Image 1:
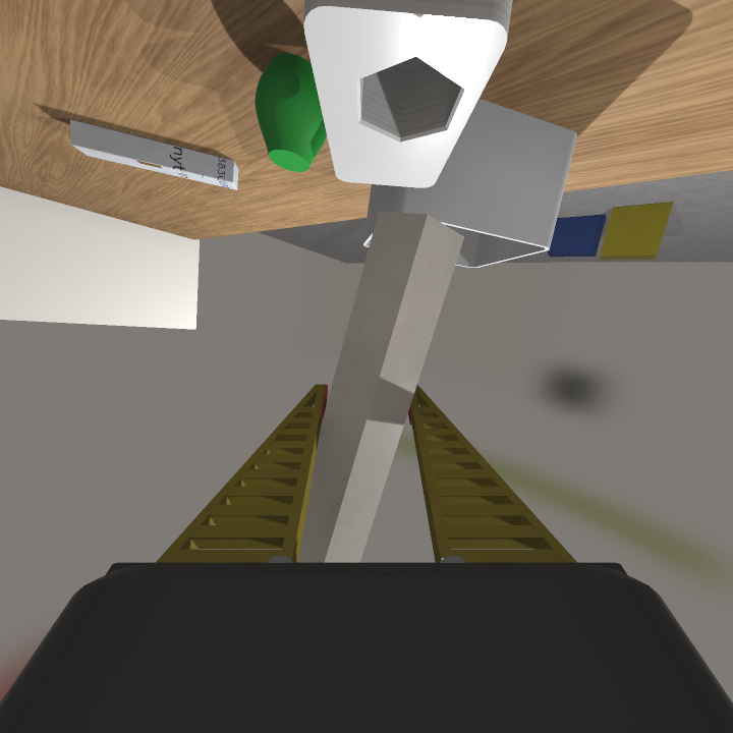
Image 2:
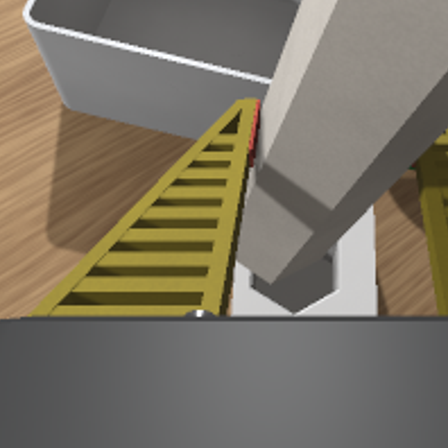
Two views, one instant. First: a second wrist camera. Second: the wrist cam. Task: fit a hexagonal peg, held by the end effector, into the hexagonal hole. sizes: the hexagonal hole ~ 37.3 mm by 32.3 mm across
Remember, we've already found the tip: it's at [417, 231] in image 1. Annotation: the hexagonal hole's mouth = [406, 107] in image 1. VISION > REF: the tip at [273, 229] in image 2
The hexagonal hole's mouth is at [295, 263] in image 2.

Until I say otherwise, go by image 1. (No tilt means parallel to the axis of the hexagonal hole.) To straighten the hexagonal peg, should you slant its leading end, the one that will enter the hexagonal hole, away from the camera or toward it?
toward
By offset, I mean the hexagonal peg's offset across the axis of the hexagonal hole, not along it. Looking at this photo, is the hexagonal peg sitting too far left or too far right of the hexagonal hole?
It's sitting too far right.
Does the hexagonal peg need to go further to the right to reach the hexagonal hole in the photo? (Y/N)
N
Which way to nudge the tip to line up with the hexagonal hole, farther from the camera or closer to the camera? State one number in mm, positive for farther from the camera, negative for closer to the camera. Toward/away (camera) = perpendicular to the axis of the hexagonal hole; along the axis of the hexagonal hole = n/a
-0.9
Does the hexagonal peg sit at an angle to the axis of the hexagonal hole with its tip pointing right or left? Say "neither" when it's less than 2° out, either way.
Right
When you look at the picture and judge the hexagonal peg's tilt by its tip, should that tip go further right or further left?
The tip should go further left.
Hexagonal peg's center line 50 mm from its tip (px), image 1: [379, 359]
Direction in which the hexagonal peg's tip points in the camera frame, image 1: [0.27, -0.95, -0.16]
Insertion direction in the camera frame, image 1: [0.07, -0.98, -0.17]
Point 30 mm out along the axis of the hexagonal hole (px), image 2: [297, 239]
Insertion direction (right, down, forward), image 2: [-0.07, 0.47, 0.88]
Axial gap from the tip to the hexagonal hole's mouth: 40.0 mm
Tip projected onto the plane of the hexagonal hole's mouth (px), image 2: [274, 263]
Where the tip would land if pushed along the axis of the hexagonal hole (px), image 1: [429, 109]
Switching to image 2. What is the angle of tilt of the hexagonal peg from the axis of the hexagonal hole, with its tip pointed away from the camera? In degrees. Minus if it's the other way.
1
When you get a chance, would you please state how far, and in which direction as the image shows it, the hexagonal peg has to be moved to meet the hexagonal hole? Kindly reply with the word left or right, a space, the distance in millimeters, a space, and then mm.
right 8.0 mm
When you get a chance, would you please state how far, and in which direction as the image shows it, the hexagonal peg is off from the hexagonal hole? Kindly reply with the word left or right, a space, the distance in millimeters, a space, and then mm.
left 8.0 mm
